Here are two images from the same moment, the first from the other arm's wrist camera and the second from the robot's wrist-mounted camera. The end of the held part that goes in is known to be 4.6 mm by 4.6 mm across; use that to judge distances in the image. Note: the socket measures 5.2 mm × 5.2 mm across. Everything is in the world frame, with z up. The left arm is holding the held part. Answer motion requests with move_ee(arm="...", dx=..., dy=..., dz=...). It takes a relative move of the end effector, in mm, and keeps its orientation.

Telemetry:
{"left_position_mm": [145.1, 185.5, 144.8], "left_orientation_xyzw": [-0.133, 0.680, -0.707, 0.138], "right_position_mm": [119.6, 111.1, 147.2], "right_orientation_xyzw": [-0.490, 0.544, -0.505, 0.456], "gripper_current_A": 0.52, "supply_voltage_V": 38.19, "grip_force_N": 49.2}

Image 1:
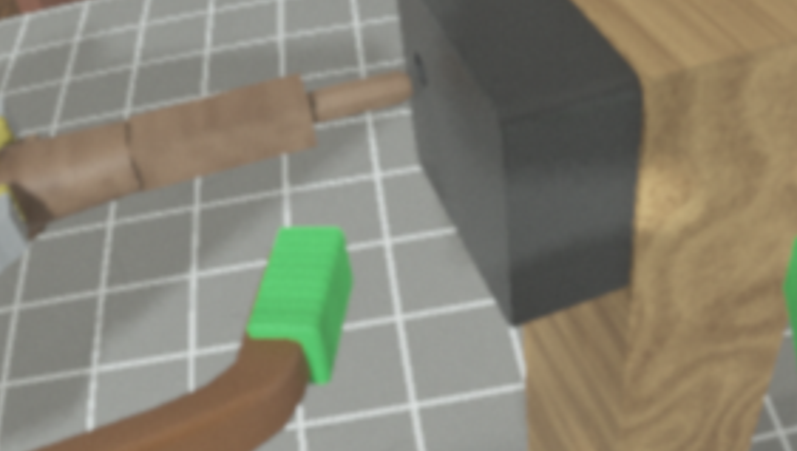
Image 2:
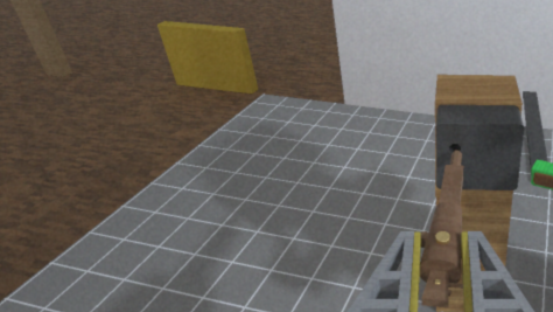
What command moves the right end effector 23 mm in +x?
move_ee(arm="right", dx=23.0, dy=0.0, dz=0.0)
